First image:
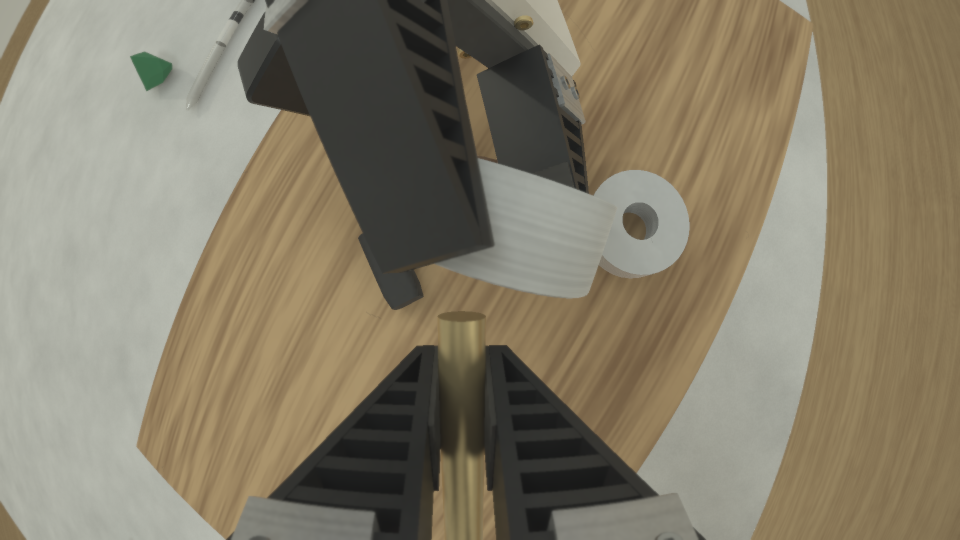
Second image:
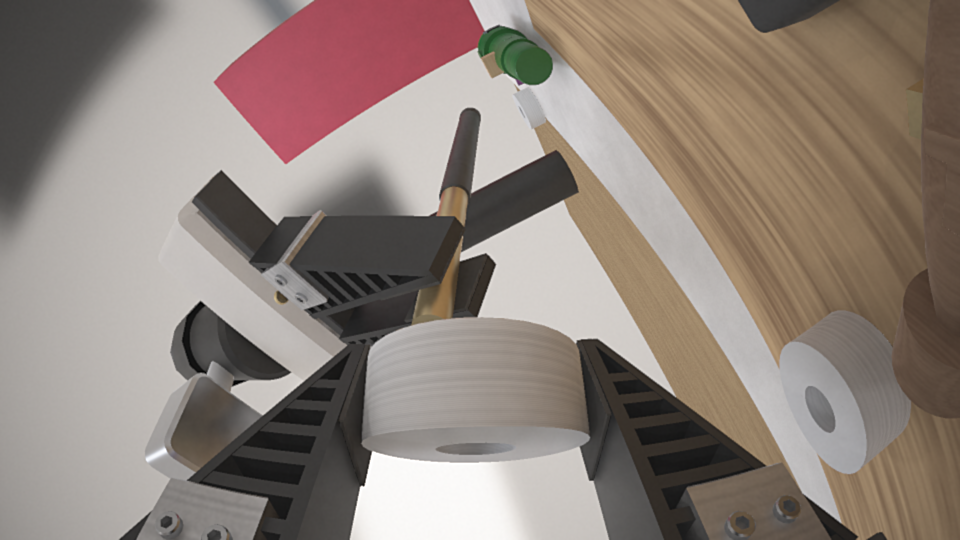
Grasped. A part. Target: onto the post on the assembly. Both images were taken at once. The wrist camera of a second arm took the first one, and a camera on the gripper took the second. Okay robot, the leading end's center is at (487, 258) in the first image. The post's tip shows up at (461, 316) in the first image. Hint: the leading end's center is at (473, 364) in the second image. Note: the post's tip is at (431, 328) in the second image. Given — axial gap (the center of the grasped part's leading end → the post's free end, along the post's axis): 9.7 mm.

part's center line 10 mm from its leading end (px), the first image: (502, 209)
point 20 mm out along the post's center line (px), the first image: (462, 203)
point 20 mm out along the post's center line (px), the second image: (418, 407)
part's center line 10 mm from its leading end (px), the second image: (475, 413)
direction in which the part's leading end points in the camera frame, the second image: [-0.03, -0.83, 0.56]
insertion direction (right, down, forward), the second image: [0.04, -0.64, 0.77]
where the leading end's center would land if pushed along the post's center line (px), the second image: (476, 328)
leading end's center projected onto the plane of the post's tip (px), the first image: (487, 306)

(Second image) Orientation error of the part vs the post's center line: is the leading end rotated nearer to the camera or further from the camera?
nearer

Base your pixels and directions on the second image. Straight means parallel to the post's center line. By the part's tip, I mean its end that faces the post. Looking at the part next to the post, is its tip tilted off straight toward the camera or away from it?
Its tip is tilted off toward the camera.

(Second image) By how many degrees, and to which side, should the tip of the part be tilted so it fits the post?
6° to the right

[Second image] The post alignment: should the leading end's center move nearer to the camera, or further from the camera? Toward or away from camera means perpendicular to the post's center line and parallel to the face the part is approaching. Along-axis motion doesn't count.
further

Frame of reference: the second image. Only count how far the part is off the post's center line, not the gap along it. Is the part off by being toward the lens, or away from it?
Toward the lens, 2 mm.

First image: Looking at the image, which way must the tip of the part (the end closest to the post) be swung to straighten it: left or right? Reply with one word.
right

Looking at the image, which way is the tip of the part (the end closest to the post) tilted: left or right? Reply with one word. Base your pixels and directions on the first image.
left

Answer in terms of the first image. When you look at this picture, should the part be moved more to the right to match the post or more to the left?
left

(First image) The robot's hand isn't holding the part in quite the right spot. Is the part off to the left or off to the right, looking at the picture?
It's off to the right.
